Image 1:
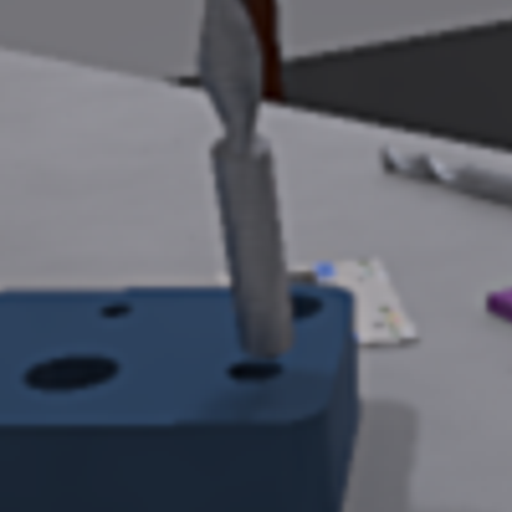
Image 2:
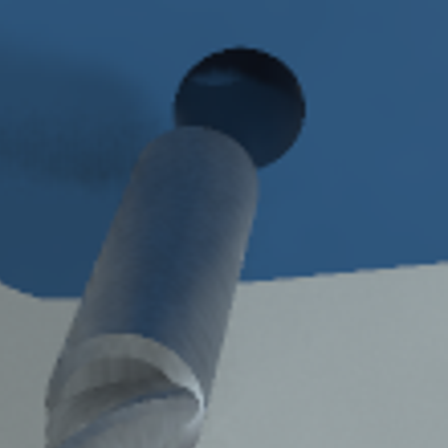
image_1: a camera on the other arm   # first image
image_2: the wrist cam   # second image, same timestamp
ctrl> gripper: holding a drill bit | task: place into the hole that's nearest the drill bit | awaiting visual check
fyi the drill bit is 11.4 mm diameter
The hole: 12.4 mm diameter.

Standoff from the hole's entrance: 7.0 mm
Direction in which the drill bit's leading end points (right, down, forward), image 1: [0.10, 0.81, 0.58]

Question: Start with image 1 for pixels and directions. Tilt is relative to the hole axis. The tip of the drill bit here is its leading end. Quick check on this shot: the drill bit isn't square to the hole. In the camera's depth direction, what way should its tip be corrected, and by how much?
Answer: Toward the camera, 11°
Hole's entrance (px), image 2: (239, 110)
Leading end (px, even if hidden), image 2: (196, 182)

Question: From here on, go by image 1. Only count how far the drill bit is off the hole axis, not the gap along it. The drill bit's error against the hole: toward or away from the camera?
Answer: Toward

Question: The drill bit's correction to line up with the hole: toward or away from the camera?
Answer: Away
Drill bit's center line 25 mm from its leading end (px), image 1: (252, 237)
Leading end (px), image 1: (267, 347)
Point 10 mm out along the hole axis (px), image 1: (251, 325)
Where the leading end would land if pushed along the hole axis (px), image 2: (191, 153)
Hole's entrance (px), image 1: (255, 370)
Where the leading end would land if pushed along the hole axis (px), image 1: (270, 378)
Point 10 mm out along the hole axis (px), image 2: (249, 149)

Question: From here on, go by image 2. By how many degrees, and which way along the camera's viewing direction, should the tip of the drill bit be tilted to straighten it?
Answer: 3° toward the camera

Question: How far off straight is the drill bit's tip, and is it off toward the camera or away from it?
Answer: 3°, away from the camera

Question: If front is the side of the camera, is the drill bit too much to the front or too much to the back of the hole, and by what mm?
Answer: Too much to the back, 3.1 mm.
